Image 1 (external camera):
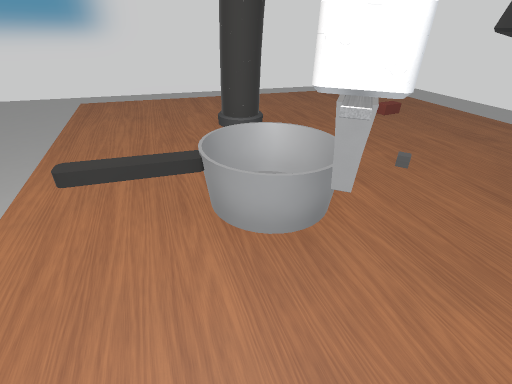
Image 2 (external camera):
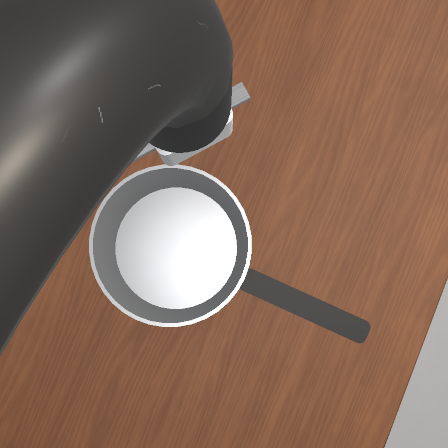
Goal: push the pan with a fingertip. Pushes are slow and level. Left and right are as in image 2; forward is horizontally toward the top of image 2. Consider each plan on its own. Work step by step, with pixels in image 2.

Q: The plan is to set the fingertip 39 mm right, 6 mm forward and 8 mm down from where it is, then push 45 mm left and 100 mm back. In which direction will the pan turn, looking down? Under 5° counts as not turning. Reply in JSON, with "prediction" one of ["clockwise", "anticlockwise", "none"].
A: Center of mass: (180, 249)
Path: (232, 138) to (184, 242)
Looking along the push, its line passes 3 mm left of the center of mass.
That leaves almost no lever to turn it.
Answer: {"prediction": "none"}

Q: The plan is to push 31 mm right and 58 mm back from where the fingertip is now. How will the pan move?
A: Center of mass: (180, 249)
Path: (190, 142) to (224, 203)
Looking along the push, its line passes 58 mm left of the center of mass.
Pushing on the left turns it clockwise.
Answer: It slides, and turns clockwise by about 20° (seen from above).

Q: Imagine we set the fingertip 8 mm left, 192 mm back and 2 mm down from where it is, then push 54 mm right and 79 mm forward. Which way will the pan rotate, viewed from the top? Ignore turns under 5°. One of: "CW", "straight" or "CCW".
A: Center of mass: (180, 249)
Path: (181, 348) to (239, 262)
Looking along the push, its line passes 55 mm right of the center of mass.
Pushing on the right turns it counterclockwise.
Answer: CCW

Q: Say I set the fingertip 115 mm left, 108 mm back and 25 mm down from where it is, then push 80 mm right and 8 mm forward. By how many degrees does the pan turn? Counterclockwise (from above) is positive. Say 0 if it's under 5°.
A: Center of mass: (180, 249)
Path: (73, 258) to (155, 250)
Looking along the push, its line passes 1 mm left of the center of mass.
That leaves almost no lever to turn it.
Answer: 0
